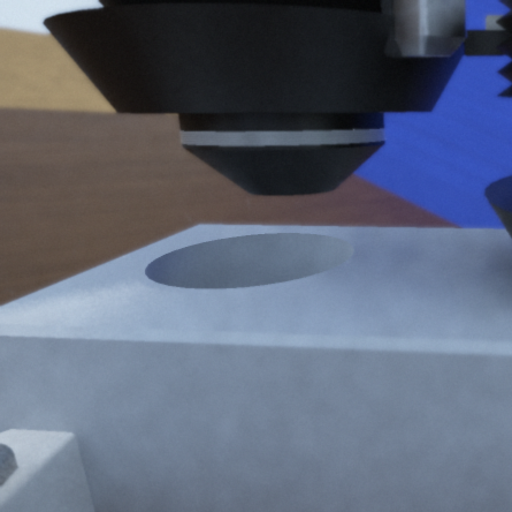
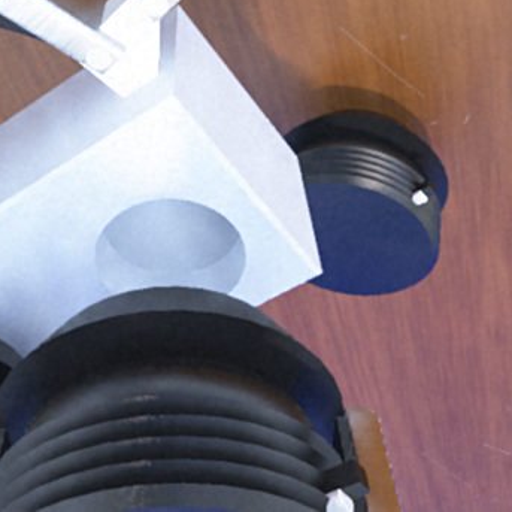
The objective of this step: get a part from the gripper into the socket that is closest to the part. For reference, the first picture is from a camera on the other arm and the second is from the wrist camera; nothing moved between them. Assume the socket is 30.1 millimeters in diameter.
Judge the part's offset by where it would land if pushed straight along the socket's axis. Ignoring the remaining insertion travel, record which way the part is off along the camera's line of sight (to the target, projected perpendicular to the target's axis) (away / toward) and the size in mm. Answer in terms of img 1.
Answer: Away, 4 mm
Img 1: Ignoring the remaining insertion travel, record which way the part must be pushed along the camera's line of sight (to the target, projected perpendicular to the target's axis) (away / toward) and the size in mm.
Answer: Toward, 4 mm
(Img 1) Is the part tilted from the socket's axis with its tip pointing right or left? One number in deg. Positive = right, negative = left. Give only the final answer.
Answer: -1
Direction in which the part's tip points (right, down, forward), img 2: [-0.04, -0.54, 0.84]
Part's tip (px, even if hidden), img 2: (169, 322)
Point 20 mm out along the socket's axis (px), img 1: (236, 123)
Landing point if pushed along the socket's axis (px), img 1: (298, 246)
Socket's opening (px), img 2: (170, 259)
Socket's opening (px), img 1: (254, 256)
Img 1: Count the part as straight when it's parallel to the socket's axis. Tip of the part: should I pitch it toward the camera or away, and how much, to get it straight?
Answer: Away, 3°
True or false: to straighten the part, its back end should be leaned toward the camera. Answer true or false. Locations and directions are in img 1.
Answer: true
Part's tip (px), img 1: (292, 190)
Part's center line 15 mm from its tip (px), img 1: (284, 91)
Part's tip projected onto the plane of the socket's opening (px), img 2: (171, 287)
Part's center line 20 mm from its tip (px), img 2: (169, 415)
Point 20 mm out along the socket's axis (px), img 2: (167, 337)
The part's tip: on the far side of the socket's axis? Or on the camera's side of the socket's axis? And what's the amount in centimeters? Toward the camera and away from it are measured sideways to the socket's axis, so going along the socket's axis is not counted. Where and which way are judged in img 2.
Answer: 0.8 cm to the far side
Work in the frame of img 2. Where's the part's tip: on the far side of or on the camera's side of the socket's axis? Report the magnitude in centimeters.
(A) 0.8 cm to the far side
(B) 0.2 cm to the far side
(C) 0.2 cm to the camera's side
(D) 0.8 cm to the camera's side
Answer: A
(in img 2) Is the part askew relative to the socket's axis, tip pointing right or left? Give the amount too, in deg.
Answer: 2° left
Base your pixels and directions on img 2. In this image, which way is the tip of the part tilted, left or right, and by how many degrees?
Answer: Left, 2 degrees
